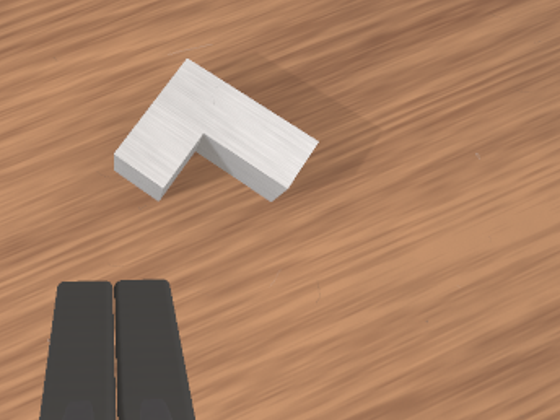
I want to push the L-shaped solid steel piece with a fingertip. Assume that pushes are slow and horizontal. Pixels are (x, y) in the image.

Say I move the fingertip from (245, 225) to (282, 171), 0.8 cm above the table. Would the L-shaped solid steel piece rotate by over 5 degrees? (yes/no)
yes
